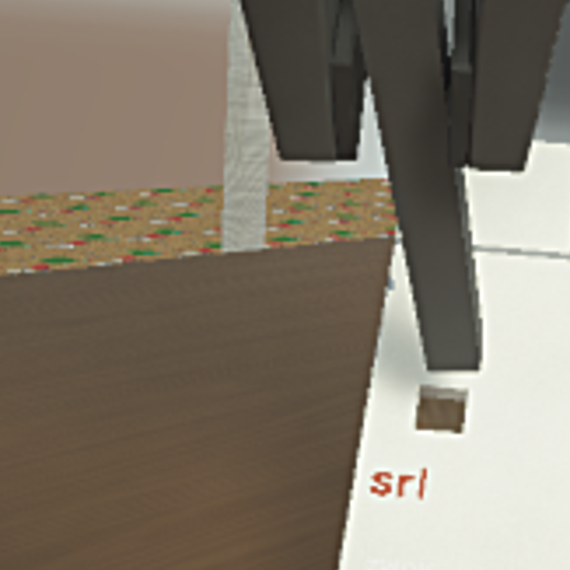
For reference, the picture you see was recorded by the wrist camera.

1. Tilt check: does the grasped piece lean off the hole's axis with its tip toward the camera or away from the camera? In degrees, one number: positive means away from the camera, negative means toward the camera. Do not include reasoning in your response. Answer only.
-1
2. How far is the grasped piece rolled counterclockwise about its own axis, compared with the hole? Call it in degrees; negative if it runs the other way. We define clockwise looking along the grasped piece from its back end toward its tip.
+4
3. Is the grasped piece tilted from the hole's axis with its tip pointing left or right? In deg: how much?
5 deg right
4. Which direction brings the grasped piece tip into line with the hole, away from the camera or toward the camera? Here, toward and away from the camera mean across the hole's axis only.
away
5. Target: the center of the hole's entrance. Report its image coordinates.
(441,408)
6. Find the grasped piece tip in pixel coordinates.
(455,348)
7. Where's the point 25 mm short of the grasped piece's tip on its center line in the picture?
(441,262)
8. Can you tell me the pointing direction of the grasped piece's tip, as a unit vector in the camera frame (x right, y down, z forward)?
[0.07, 0.59, 0.80]
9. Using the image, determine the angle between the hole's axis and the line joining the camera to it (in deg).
28
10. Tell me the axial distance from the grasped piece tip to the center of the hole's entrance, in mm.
24.2
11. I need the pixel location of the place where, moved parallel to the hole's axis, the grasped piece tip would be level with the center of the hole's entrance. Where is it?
(455,415)
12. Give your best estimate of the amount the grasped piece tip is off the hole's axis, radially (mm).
3.0
